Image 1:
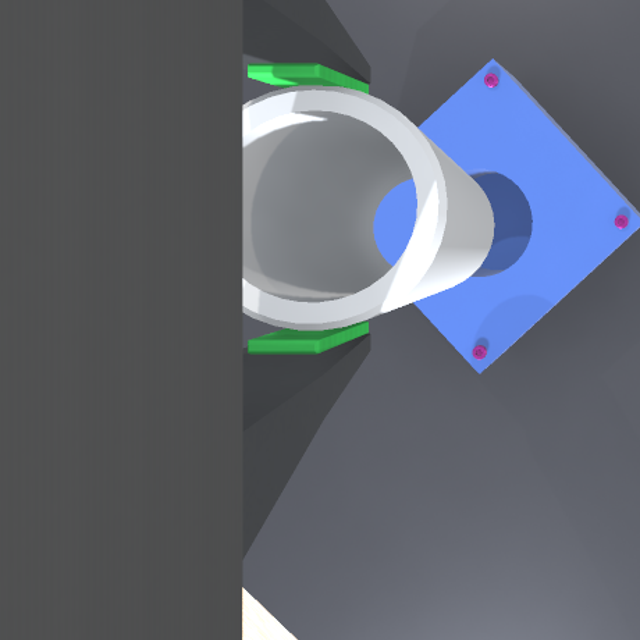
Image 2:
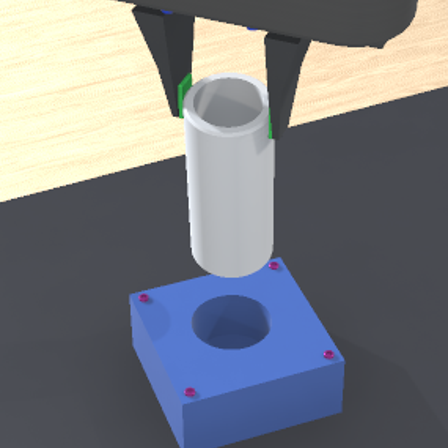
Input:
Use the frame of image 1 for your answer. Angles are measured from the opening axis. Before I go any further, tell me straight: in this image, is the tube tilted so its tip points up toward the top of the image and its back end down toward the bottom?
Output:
No
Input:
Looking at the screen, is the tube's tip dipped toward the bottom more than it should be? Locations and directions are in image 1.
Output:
Yes
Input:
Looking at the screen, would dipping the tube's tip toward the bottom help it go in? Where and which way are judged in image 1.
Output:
No
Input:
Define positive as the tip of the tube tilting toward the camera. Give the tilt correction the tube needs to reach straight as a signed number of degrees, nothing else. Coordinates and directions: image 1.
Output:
11
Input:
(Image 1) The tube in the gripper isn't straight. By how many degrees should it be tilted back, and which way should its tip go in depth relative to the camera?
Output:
11°, tip toward the camera
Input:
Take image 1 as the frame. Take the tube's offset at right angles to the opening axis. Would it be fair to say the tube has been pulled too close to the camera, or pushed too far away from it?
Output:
pushed
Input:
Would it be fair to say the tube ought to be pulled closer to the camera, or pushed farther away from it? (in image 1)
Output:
pulled
